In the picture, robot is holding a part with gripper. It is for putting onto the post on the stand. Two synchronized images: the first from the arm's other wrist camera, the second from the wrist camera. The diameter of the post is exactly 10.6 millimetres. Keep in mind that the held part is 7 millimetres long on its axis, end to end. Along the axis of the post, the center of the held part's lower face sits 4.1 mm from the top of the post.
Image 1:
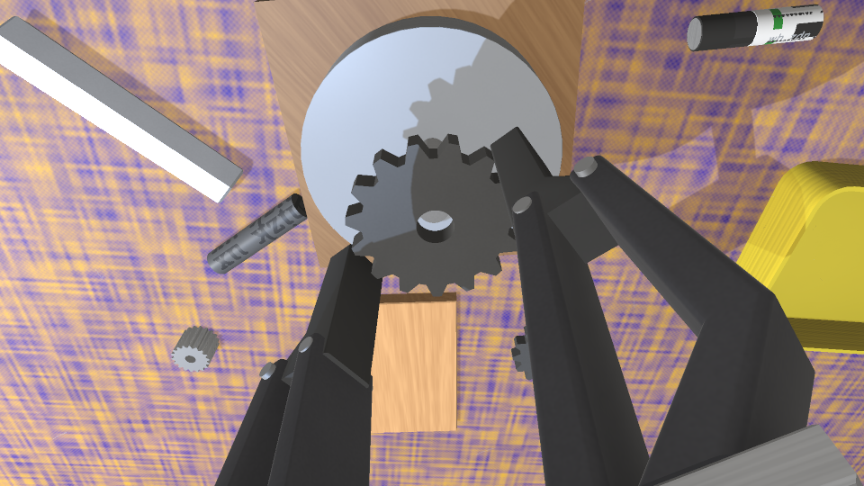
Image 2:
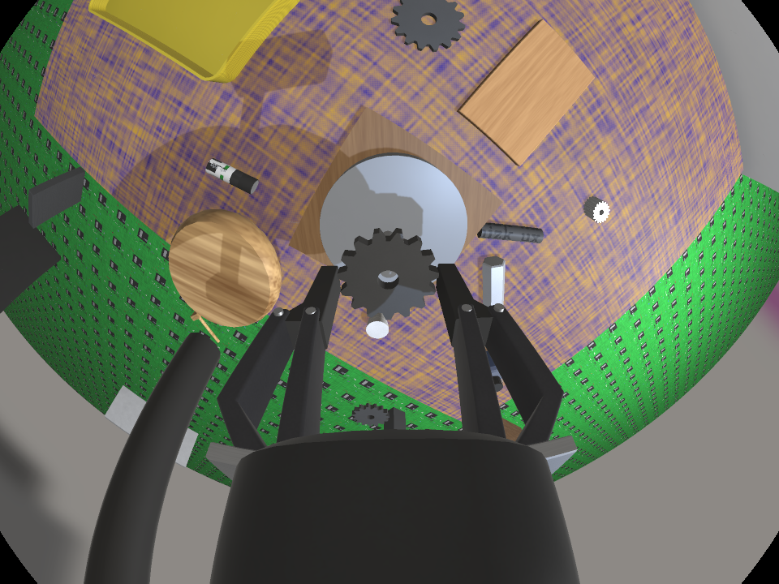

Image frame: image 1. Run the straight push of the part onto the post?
Yes. It's lined up and straight, so guide it straight on.
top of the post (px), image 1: (433, 209)
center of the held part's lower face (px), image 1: (435, 215)
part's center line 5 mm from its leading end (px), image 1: (435, 223)
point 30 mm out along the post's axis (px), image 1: (434, 262)
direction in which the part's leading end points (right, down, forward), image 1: [-0.01, -0.55, 0.83]
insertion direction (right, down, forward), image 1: [-0.01, -0.55, 0.83]
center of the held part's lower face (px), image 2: (388, 273)
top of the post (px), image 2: (388, 270)
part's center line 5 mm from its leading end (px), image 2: (388, 277)
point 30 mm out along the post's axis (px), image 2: (389, 299)
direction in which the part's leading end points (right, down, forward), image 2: [-0.01, -0.55, 0.83]
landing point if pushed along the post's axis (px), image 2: (388, 270)
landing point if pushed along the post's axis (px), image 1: (434, 208)
